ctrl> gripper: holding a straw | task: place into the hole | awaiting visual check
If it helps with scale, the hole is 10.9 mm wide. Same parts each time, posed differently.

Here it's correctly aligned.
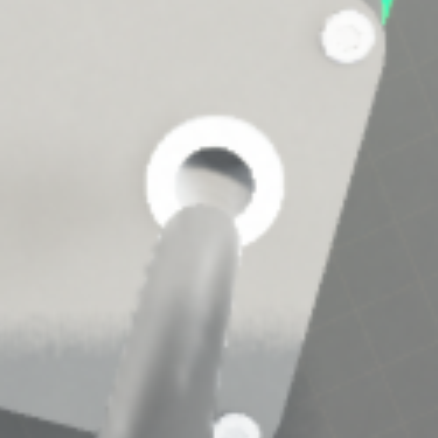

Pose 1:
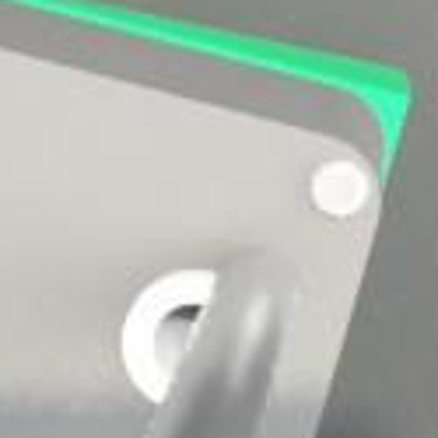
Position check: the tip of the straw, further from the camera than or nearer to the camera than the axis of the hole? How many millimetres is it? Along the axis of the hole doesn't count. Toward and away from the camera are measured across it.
Nearer, 9.7 mm
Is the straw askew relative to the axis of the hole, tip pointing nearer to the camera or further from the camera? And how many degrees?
Nearer, 1°
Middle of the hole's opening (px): (195, 345)
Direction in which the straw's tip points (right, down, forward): [0.18, -0.30, 0.94]
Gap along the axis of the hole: 0.3 mm

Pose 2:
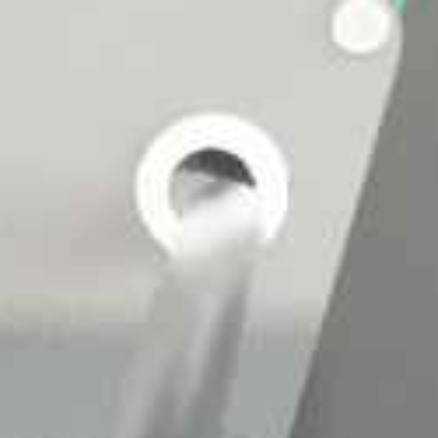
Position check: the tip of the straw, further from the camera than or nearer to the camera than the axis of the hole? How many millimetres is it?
Further, 3.0 mm
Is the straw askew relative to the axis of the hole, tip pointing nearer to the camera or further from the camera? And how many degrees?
Nearer, 2°
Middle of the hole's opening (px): (212, 191)
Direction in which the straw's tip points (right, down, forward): [0.16, -0.36, 0.92]
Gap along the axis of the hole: 0.8 mm

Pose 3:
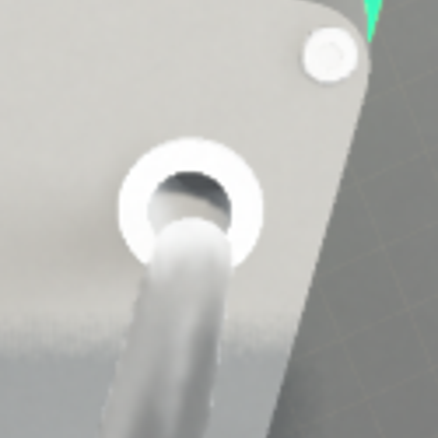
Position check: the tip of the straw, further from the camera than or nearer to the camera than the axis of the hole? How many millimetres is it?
Further, 2.2 mm
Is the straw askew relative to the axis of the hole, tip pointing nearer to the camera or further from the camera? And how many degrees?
Further, 1°
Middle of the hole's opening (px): (189, 212)
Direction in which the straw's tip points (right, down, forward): [0.12, -0.32, 0.94]
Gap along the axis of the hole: 11.8 mm

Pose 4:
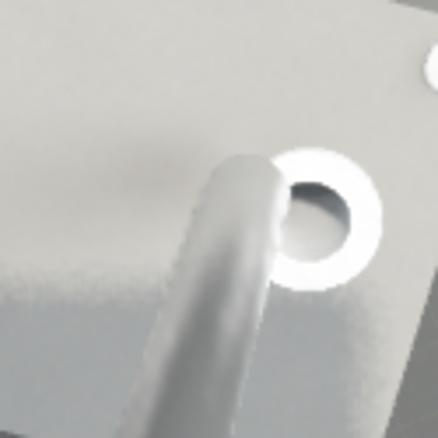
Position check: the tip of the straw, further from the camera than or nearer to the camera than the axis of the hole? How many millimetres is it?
Nearer, 6.2 mm
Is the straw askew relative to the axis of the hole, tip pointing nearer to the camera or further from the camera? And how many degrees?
Nearer, 3°
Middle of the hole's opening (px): (308, 222)
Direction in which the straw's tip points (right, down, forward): [0.18, -0.39, 0.90]
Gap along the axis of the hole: 12.6 mm

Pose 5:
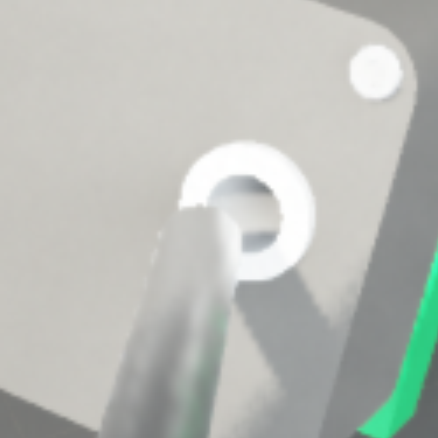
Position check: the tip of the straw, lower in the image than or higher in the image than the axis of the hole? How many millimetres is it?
Higher, 1.6 mm
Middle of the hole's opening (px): (244, 214)
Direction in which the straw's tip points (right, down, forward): [0.13, -0.34, 0.93]
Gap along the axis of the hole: 19.0 mm

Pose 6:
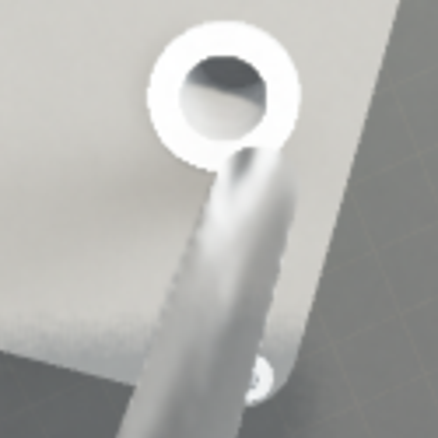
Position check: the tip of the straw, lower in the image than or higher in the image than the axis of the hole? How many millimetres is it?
Lower, 8.9 mm
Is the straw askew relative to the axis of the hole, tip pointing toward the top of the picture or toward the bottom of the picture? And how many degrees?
Up, 4°
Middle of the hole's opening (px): (223, 98)
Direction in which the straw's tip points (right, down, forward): [0.19, -0.39, 0.90]
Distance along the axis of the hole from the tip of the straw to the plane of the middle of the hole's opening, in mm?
Unclear when looking along the axis: probably 0 to 26 mm. A look from the side would settle it.

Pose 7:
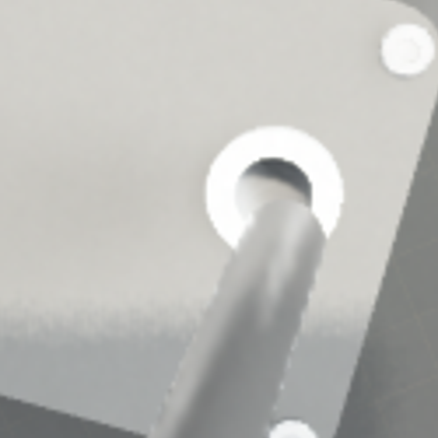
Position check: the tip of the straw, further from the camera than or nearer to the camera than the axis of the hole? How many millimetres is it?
Nearer, 3.9 mm
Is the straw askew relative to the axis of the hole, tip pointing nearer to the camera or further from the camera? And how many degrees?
Nearer, 1°
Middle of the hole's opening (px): (273, 195)
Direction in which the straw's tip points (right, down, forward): [0.21, -0.34, 0.91]
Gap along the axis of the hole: 30.2 mm
